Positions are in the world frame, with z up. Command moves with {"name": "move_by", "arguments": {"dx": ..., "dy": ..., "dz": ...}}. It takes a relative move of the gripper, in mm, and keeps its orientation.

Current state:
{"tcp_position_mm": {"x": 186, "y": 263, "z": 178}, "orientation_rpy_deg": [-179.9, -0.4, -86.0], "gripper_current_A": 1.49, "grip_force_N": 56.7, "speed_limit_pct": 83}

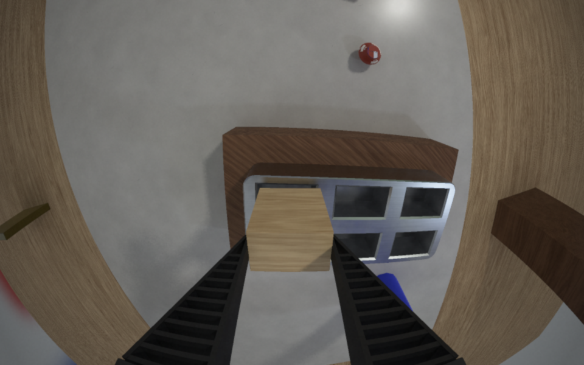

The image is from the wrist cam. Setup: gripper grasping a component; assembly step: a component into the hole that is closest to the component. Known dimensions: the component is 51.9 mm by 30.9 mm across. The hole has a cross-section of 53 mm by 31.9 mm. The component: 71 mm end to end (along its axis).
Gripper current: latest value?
1.49 A
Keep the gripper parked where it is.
{"name": "move_by", "arguments": {"dx": 0, "dy": 0, "dz": 0}}
